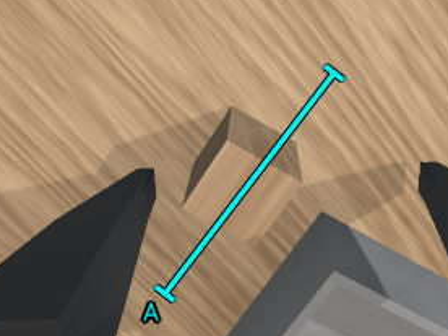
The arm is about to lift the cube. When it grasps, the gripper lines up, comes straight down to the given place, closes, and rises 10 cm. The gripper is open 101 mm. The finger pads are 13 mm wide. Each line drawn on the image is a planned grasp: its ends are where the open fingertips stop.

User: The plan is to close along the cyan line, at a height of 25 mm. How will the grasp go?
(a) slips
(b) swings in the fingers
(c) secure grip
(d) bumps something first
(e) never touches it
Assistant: c
